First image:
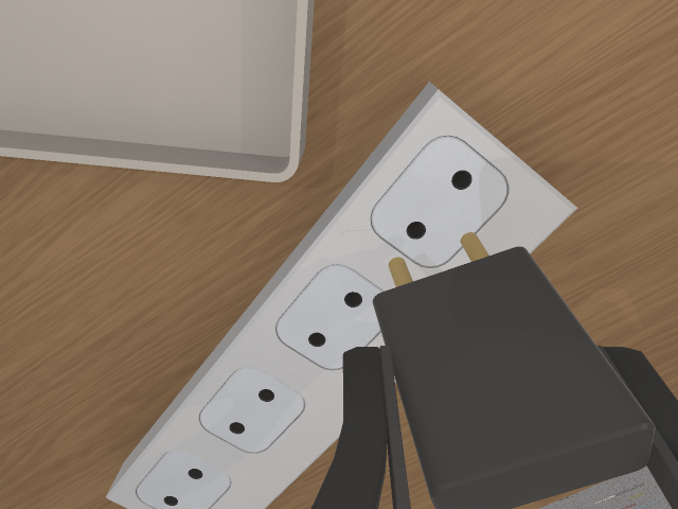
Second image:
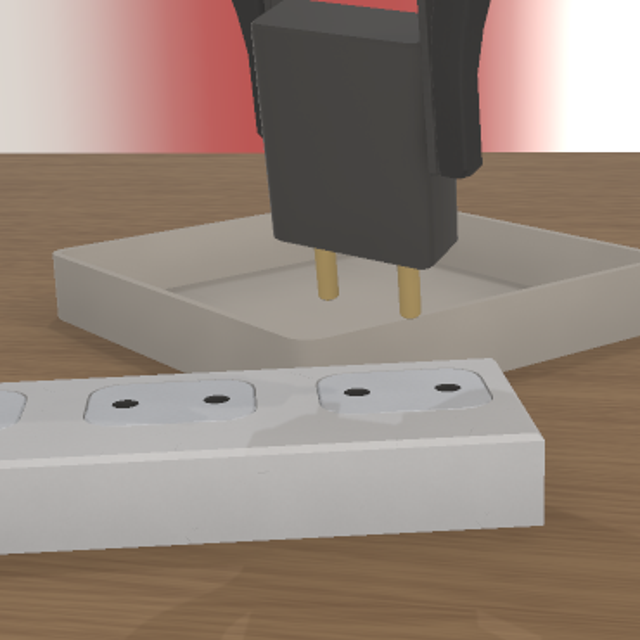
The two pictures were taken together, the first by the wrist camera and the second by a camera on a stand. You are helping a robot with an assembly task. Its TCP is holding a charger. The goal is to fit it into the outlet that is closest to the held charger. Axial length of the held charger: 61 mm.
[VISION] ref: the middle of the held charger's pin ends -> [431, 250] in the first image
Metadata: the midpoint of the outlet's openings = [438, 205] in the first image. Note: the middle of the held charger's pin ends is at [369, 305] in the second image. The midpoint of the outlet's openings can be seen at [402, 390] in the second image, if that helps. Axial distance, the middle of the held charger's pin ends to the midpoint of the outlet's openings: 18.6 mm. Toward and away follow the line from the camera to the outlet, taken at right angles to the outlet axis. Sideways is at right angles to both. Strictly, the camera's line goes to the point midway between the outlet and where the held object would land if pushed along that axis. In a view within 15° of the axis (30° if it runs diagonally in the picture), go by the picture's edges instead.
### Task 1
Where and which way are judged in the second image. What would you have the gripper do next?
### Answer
Swing the charger's back end 2.1° to the right and 16.4° away from the viewer, pivoting on its leading end. Turn it 34.4° anticlockwise, as seen from its back end. Shift the charger 6.5 mm to the right and 0.8 mm away from the viewer. Then slide it straight in.
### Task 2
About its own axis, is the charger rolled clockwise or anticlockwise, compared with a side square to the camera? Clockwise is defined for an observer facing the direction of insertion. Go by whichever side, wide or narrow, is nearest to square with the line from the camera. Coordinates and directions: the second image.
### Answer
clockwise
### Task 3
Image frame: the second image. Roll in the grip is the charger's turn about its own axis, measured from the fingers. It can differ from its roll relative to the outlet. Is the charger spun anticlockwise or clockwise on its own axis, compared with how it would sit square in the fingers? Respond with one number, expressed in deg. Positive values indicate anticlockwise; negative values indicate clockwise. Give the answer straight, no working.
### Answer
17.4
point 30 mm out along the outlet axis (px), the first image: [458, 250]
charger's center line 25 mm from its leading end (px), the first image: [466, 321]
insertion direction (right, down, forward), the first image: [0.03, -0.43, 0.90]
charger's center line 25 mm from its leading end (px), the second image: [361, 195]
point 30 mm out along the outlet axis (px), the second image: [400, 249]
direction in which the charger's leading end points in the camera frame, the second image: [0.09, 0.82, 0.57]
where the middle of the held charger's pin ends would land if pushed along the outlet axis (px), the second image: [371, 391]
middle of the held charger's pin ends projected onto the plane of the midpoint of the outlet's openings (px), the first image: [423, 223]
